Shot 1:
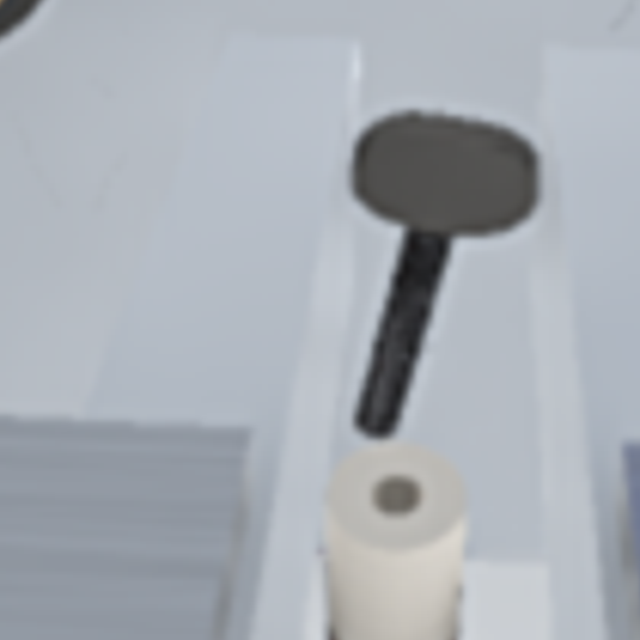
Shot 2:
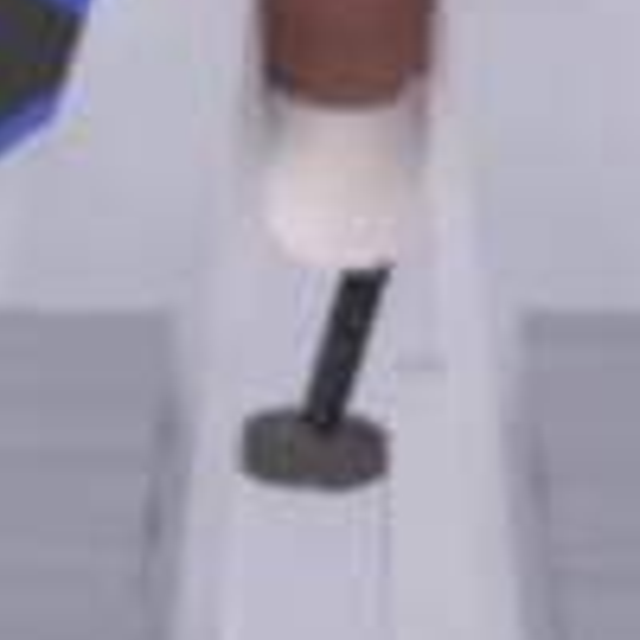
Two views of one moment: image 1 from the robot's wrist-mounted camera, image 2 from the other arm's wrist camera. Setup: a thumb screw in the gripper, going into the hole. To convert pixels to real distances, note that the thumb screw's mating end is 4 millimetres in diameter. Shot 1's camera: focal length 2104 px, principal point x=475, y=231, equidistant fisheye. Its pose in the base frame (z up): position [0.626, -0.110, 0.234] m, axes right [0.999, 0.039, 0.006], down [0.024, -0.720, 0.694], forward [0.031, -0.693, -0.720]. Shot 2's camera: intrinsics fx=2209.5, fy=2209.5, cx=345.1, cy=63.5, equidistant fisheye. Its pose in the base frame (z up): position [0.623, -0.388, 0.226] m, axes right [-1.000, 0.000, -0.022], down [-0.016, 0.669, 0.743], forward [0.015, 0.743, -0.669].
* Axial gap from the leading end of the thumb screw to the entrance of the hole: 8 mm
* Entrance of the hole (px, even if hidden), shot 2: x=346, y=207
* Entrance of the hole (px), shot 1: x=396, y=495

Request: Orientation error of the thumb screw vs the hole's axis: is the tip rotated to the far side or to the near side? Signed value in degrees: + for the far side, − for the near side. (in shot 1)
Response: +2
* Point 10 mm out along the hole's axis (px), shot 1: x=398, y=420
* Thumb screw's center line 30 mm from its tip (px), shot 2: x=310, y=454
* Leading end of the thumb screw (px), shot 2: x=370, y=255

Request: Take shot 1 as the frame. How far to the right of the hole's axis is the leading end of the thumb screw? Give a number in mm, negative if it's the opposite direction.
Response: -2

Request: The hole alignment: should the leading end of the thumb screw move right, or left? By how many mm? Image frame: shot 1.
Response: Right, 2 mm

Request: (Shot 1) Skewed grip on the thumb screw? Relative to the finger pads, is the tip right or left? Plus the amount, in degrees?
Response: Left, 10°

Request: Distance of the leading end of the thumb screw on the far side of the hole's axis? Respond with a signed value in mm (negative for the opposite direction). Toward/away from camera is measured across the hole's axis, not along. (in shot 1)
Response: +1
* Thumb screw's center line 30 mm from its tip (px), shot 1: x=447, y=172

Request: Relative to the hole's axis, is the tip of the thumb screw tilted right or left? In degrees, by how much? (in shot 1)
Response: Left, 10°

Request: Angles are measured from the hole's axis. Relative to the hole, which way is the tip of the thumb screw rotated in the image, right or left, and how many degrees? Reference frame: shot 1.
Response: Left, 10 degrees
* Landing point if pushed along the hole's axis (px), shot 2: x=371, y=194
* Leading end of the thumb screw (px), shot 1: x=375, y=423
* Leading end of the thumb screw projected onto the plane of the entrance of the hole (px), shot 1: x=375, y=483

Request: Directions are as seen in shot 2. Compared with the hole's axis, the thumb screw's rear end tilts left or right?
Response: Left

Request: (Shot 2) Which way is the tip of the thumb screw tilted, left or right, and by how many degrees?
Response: Right, 10 degrees
